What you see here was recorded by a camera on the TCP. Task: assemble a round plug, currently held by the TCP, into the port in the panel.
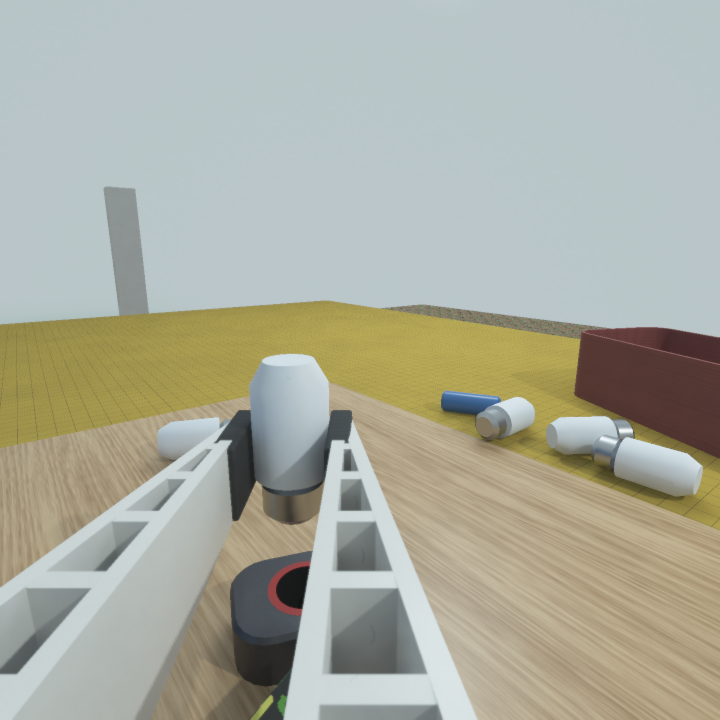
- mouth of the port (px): (305, 586)
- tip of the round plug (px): (294, 512)
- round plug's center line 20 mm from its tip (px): (292, 452)
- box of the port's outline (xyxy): [275, 566, 335, 609]
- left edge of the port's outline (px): (275, 589)
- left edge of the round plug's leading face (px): (272, 514)
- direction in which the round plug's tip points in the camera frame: [0.00, 0.97, 0.23]
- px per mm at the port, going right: 3.1
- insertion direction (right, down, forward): [0.00, 0.97, 0.23]
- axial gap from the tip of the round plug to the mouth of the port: 27.6 mm
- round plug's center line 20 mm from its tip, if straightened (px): (292, 452)
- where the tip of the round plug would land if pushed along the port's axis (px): (297, 588)
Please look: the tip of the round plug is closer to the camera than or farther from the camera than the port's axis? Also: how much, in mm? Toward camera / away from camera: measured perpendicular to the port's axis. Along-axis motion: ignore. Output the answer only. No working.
0.4 mm closer
